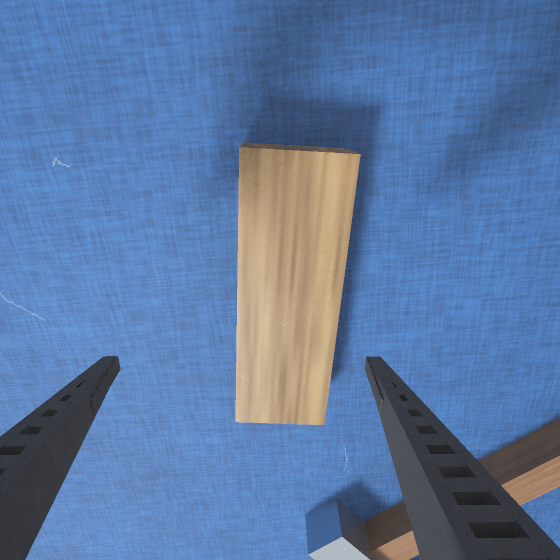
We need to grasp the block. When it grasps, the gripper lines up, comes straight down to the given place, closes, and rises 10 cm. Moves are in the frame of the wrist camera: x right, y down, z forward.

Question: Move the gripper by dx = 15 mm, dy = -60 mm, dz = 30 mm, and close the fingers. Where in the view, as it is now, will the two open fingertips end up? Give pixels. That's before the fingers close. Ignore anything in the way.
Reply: [189, 196] and [387, 198]

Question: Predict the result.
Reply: It's held firmly, and lifts cleanly.

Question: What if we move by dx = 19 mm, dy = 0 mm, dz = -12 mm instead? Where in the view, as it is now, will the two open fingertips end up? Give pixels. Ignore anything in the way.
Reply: [169, 371] and [439, 371]

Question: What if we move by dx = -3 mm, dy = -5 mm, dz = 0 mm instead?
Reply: [110, 346] and [355, 346]

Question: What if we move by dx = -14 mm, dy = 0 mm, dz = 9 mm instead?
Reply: [91, 357] and [319, 357]

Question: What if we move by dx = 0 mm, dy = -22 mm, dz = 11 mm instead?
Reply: [132, 292] and [358, 293]
